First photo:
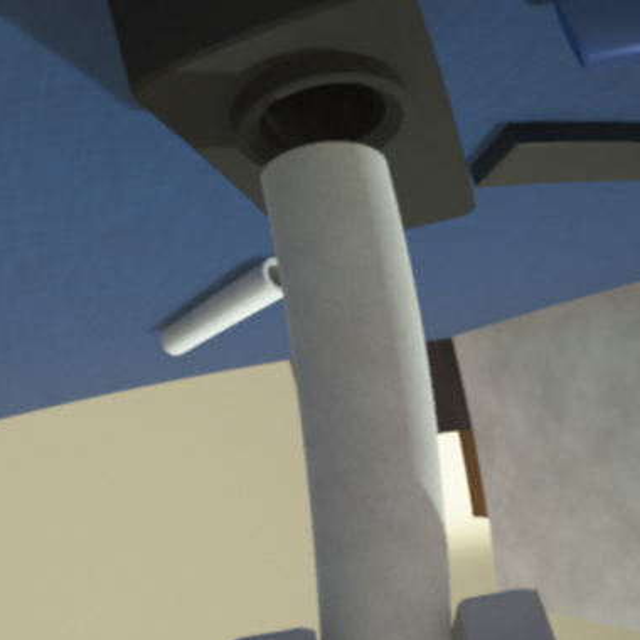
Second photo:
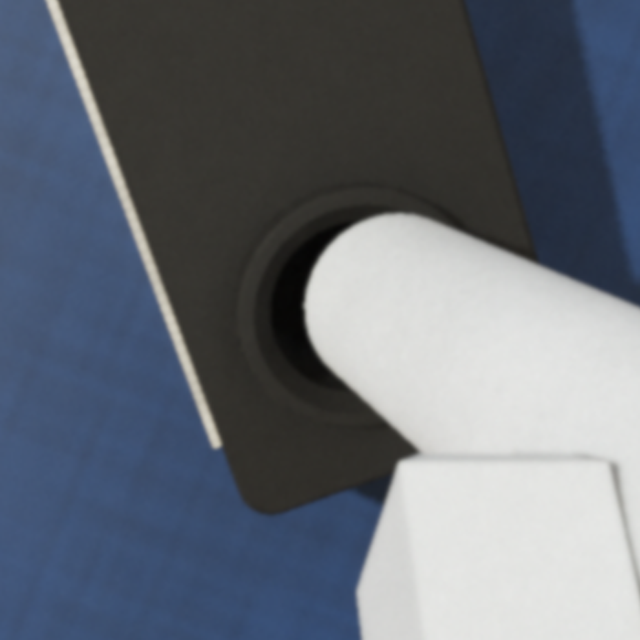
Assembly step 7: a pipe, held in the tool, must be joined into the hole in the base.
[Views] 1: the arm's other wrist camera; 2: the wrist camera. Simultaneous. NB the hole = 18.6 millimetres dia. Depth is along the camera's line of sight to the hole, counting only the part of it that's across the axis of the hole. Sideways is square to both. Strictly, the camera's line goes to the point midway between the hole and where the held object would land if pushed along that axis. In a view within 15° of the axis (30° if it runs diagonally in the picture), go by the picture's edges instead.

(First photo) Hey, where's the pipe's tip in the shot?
[324, 173]
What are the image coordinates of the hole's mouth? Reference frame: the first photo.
[326, 129]
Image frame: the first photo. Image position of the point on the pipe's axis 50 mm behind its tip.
[379, 528]
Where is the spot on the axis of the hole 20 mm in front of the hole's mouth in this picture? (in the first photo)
[365, 252]
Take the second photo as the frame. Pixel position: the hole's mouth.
[361, 312]
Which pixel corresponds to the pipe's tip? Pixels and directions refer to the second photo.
[393, 303]
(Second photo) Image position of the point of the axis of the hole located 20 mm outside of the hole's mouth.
[406, 362]
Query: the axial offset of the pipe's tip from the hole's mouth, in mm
6.0 mm
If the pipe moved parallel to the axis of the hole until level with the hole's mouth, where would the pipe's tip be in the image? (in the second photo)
[380, 290]
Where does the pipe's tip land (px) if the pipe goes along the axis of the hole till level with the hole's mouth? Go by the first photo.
[313, 139]
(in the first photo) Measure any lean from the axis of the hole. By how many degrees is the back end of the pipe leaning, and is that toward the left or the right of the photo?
4°, toward the left.
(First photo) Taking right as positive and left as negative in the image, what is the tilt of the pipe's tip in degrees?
4°
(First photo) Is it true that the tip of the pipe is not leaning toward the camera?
No
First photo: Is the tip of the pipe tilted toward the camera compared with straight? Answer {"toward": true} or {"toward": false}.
{"toward": true}
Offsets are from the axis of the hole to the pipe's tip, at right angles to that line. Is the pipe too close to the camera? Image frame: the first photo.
No.
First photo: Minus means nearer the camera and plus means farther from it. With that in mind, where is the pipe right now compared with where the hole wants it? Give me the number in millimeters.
+1.9 mm
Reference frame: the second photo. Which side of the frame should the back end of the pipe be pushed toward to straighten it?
Left
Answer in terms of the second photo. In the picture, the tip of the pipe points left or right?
left
